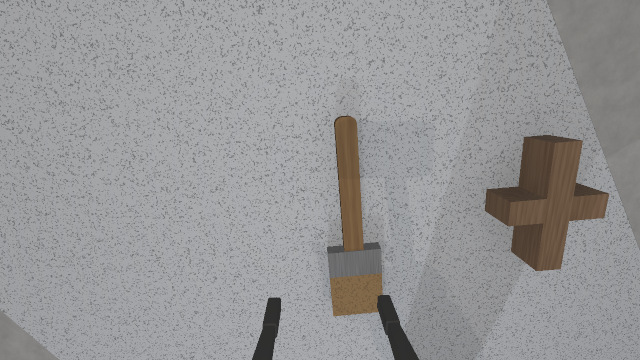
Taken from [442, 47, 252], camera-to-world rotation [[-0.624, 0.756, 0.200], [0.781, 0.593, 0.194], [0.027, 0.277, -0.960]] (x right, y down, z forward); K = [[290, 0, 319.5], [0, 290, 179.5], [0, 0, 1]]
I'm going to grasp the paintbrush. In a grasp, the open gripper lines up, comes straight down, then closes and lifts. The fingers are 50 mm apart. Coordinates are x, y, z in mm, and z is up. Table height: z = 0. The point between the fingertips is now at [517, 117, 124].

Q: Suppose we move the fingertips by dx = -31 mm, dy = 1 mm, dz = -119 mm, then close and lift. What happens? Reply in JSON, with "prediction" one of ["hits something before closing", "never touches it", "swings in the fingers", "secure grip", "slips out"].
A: {"prediction": "secure grip"}
